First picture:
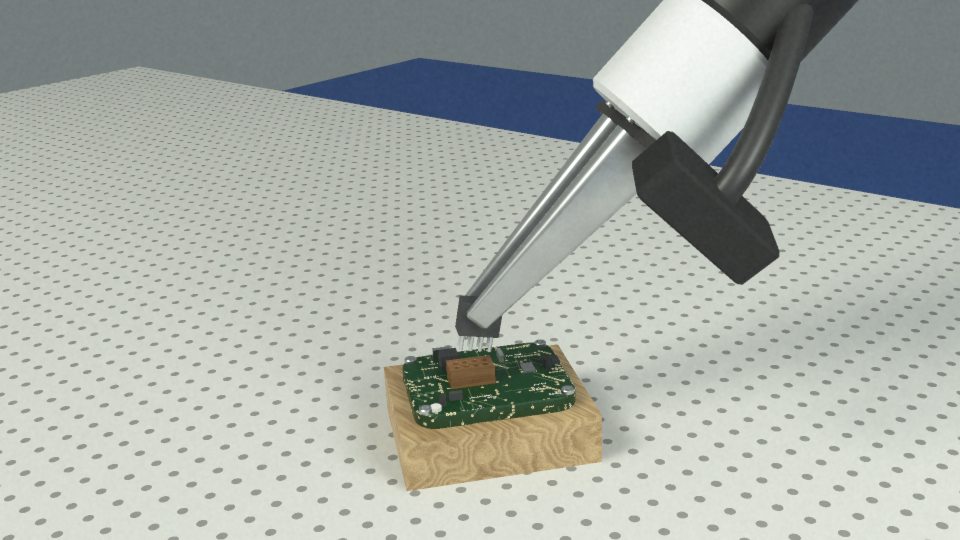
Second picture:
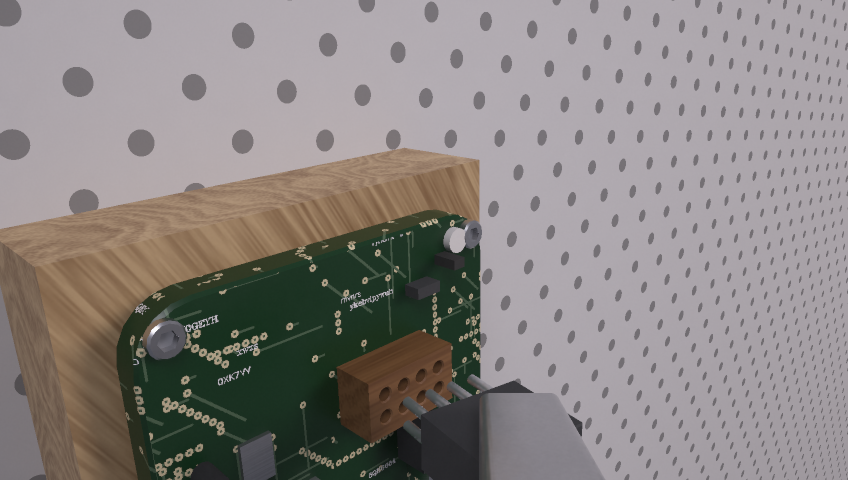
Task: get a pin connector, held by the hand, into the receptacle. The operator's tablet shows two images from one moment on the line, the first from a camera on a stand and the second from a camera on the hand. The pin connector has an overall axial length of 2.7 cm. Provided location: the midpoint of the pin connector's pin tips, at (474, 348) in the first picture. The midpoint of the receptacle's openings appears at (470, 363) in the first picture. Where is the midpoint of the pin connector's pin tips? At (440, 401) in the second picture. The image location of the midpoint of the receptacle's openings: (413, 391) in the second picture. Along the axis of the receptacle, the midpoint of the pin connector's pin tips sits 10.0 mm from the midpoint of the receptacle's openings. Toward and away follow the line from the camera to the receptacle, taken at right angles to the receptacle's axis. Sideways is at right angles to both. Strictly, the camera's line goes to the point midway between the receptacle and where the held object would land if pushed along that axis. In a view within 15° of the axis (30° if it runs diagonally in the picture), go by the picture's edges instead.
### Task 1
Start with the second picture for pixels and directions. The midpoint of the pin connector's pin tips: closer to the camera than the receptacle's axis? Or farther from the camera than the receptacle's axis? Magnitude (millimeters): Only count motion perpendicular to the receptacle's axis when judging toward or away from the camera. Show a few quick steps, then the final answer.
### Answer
The second picture: tip at (440, 401), receptacle at (413, 391)
The first picture: tip at (474, 348), receptacle at (470, 363)
Let g be the gap along the axis, d the offset away from the second picture's camera, and s the offset downward in the second picture
s ≈ -0.7 mm
In the second picture it looks 5.6 mm out along the axis: 0.77 g + 0.63 d = 5.6
In the first picture it looks 2.5 mm across the axis (right is positive): -0.85 d + 0.52 s = 2.5
Solving: g = 10.0 mm, d = -3.4 mm
Answer: closer, 3.4 mm
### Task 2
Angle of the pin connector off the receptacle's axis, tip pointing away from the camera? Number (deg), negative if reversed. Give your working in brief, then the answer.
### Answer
If it were straight, the pin connector would be seen about 53° from end-on
It's seen about 45° from end-on
Its rear end leans 53 - 45 = 8° closer to the camera, so its tip points farther from the camera
Answer: +8
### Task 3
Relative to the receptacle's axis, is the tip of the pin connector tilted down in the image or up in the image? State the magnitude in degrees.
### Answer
up, 7 degrees
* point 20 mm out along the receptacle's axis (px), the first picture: (468, 329)
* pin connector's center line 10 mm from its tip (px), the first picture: (476, 330)
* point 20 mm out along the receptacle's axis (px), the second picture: (486, 429)
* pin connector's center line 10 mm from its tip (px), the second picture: (471, 424)
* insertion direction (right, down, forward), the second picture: [-0.70, -0.21, 0.69]
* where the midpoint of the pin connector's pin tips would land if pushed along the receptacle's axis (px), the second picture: (405, 383)
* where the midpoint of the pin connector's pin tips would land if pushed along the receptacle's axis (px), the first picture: (475, 365)
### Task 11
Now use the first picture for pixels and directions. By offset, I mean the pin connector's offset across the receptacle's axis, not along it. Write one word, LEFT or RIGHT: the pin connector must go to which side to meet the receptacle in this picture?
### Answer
LEFT
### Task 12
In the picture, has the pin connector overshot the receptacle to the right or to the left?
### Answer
It has overshot to the right.
